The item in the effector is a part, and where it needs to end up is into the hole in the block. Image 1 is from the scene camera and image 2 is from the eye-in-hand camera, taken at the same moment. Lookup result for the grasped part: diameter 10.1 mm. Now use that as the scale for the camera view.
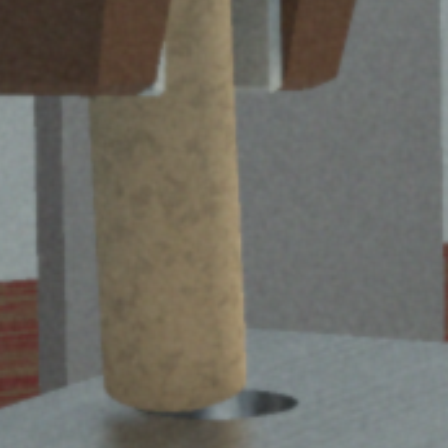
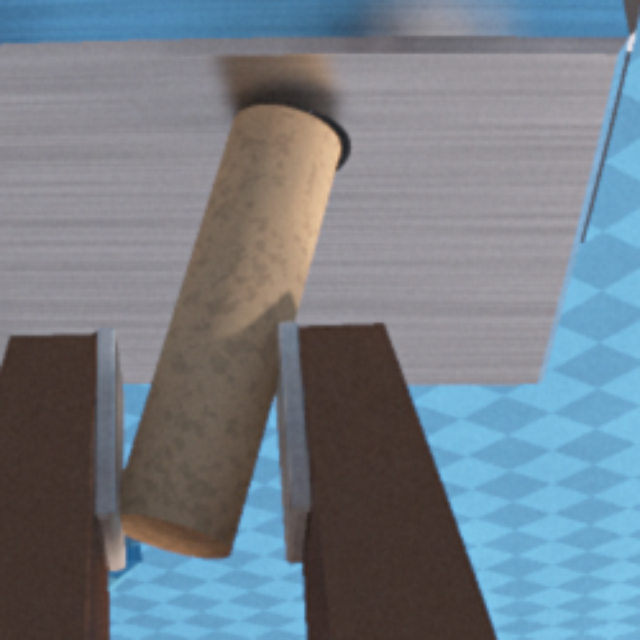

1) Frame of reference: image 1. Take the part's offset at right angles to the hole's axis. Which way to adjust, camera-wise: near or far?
Near.

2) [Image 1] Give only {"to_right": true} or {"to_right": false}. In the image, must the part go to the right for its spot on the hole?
{"to_right": true}

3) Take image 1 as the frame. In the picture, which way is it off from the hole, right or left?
left

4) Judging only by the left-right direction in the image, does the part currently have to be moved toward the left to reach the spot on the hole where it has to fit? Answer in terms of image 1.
No

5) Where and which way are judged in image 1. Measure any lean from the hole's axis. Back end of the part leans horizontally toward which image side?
Left

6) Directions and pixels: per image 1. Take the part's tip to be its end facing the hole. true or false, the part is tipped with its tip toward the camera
false

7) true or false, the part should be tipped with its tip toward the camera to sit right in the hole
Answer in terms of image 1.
true

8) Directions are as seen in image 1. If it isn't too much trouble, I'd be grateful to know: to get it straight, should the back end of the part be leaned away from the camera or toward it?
Away
